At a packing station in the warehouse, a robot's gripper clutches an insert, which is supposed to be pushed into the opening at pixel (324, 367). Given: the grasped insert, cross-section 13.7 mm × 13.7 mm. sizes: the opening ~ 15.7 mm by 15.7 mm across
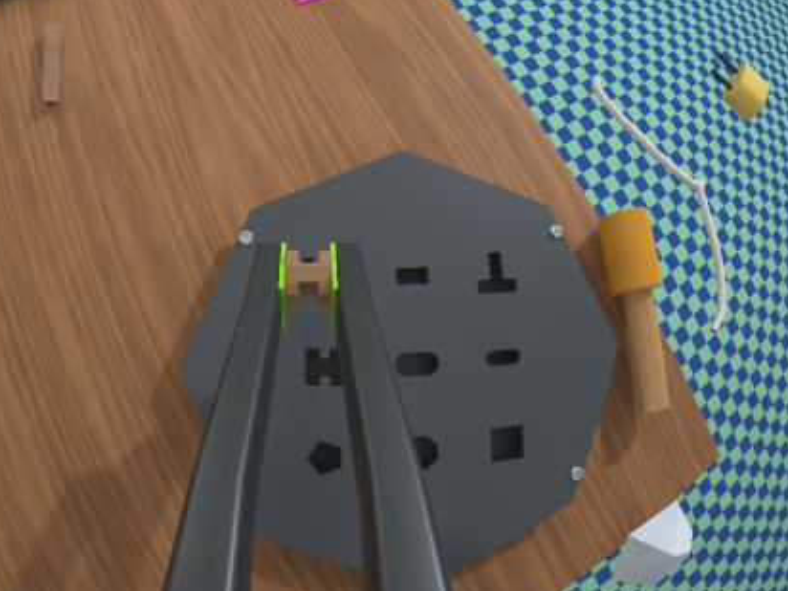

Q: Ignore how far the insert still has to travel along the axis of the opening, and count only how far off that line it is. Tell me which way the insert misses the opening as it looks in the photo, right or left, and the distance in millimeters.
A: Left, 7.3 millimeters

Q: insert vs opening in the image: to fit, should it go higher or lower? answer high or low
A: low

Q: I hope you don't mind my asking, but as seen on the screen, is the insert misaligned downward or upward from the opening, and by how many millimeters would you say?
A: Upward, 25.9 mm

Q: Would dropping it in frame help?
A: Yes
